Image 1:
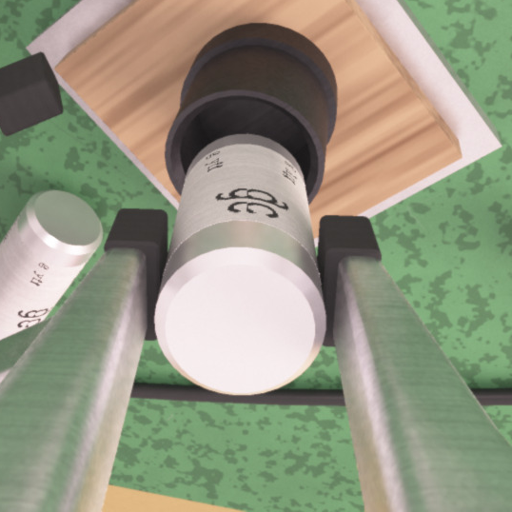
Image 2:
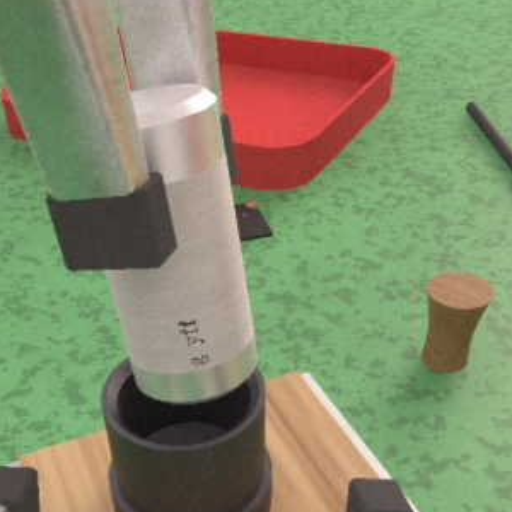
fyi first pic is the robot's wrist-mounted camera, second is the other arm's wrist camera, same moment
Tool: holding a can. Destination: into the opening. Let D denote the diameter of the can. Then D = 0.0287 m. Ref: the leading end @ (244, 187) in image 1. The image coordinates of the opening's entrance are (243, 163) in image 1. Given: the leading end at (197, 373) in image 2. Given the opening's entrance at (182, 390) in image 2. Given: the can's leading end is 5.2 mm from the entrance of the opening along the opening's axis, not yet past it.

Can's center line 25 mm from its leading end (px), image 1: (243, 234)
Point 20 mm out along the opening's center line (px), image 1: (231, 209)
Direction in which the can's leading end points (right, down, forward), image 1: [0.02, -0.34, 0.94]
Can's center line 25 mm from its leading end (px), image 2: (176, 275)
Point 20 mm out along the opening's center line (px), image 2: (176, 322)
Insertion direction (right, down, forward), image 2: [0.06, 0.72, 0.69]
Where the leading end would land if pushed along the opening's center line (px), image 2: (199, 390)
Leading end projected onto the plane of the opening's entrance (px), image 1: (247, 176)

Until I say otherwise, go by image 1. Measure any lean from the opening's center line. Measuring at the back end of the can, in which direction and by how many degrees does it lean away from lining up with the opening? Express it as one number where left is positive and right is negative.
-5°

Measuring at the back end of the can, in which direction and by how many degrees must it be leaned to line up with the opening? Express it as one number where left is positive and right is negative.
+5°

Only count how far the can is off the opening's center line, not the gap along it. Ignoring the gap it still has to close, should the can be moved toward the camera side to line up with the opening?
Yes

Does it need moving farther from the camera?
No.

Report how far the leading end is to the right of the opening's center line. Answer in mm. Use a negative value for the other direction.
1.7

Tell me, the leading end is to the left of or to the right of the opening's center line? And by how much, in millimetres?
1.7 mm right

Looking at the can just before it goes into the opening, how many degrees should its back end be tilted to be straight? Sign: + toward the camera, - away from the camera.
-11°

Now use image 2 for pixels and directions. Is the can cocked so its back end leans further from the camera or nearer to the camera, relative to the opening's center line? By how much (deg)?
10° further

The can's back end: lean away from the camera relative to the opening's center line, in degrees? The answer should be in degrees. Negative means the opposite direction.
10
